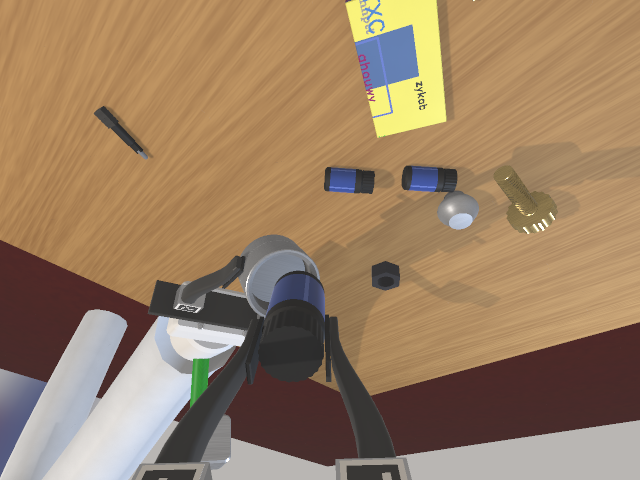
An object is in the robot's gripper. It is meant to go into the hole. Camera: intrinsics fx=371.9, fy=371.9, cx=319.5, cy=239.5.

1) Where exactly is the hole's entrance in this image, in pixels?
[284, 286]
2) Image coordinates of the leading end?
[299, 292]
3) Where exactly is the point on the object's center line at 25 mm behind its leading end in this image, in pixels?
[295, 317]
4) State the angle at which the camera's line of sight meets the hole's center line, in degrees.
28°
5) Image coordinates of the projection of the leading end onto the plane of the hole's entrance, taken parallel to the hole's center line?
[296, 289]
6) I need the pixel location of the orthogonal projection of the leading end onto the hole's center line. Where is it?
[286, 289]
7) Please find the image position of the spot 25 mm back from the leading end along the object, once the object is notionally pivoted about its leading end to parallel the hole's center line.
[315, 315]
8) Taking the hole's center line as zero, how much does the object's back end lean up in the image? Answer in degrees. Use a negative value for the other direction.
0
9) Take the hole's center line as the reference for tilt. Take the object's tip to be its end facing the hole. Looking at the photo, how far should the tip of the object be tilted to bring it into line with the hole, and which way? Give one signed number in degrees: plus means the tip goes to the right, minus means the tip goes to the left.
-21°
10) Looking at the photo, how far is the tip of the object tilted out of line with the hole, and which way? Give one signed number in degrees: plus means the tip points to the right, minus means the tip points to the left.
21°
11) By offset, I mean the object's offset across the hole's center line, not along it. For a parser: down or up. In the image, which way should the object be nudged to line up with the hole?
up
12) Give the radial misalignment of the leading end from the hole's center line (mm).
7.0 mm
